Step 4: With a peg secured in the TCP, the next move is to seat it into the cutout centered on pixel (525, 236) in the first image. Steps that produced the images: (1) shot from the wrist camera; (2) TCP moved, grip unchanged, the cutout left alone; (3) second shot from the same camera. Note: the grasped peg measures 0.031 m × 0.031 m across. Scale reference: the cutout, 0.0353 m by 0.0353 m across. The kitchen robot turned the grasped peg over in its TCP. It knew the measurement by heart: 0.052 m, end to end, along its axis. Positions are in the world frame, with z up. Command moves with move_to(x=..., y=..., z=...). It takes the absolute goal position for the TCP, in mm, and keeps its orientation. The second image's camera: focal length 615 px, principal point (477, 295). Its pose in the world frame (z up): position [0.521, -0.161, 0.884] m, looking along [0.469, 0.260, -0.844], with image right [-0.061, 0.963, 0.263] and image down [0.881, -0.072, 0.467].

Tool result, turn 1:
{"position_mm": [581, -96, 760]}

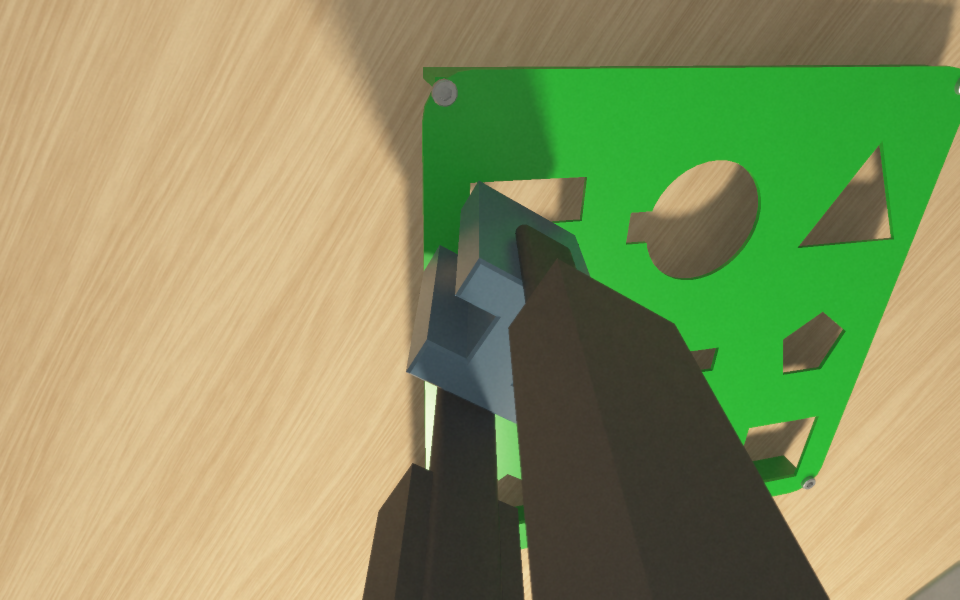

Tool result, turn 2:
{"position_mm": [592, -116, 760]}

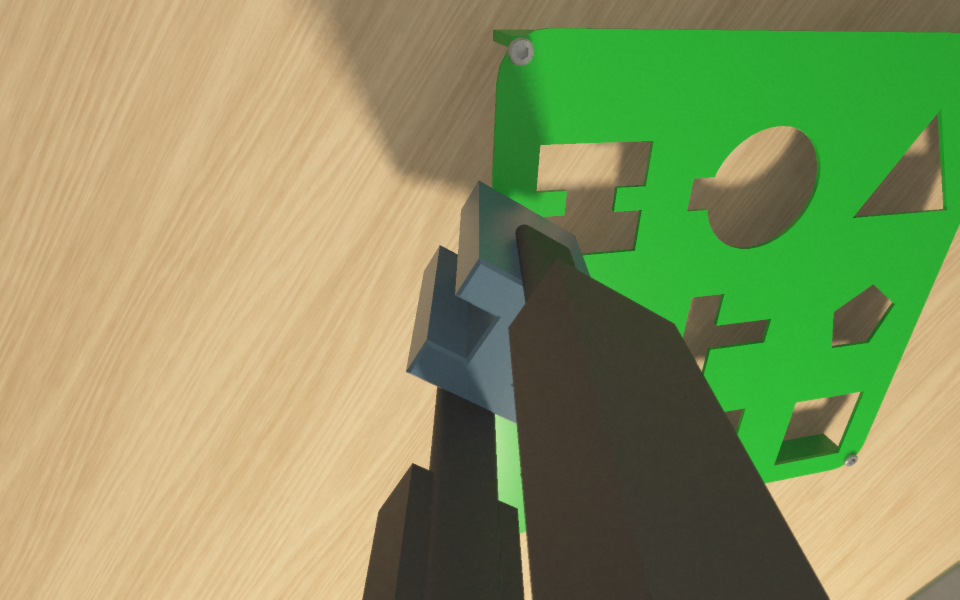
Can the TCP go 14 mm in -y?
move_to(x=592, y=-130, z=760)
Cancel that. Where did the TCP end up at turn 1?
[581, -96, 760]
